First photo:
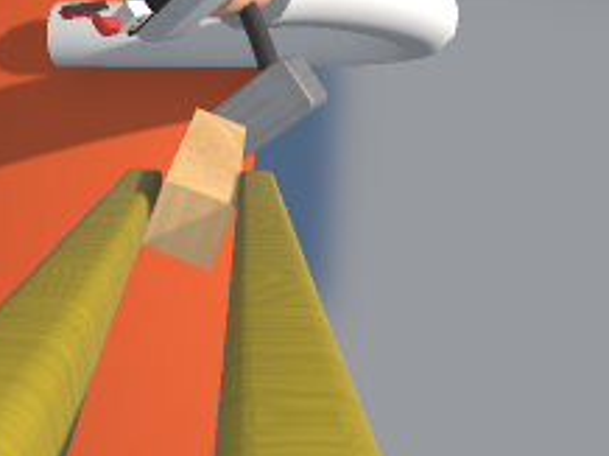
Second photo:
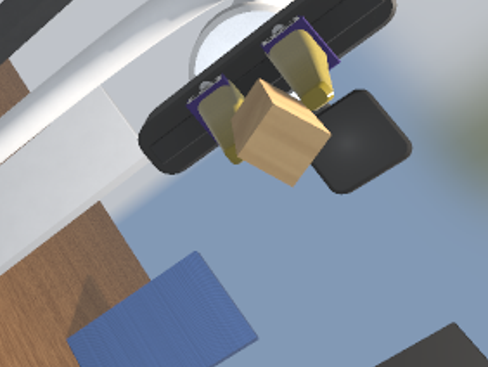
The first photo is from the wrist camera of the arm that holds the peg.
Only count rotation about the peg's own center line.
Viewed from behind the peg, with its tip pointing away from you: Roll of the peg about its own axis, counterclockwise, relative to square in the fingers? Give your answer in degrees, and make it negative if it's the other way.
-21
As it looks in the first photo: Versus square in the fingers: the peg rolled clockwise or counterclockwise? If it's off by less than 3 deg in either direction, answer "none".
Clockwise
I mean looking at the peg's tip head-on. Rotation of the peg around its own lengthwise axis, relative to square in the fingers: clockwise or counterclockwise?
Counterclockwise
